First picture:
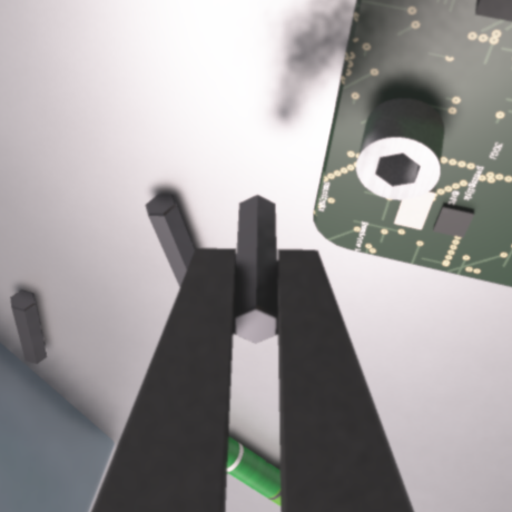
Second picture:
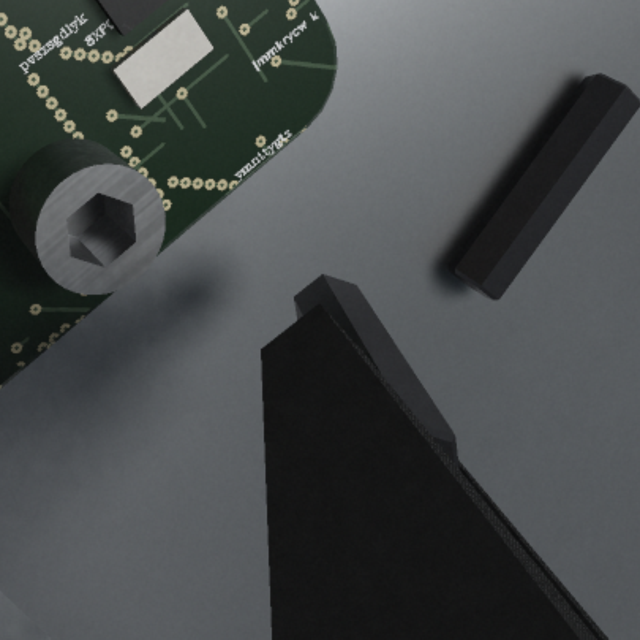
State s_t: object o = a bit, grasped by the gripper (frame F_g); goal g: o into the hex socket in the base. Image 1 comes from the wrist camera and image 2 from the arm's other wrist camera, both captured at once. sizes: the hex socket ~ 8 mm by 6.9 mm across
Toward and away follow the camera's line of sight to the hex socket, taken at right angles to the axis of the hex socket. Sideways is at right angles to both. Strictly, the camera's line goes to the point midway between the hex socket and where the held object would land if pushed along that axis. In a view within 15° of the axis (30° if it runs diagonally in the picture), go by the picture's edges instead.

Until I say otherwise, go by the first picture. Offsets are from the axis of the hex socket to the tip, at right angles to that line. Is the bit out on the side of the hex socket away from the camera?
Yes
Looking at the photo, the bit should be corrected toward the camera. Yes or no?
Yes
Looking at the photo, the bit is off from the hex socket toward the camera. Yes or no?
No
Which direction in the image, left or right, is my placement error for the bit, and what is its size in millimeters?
Left, 21.6 mm
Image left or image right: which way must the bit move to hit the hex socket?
Image right
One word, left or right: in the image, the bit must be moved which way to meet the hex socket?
right
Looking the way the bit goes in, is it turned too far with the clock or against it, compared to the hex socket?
Against it
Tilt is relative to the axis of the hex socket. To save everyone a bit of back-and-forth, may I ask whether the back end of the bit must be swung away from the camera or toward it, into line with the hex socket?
Away
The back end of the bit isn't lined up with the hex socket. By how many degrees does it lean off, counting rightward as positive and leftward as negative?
+11°
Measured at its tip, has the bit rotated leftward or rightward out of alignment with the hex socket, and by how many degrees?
Leftward, 11°
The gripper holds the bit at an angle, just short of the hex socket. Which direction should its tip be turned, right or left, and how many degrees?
Right, 11 degrees
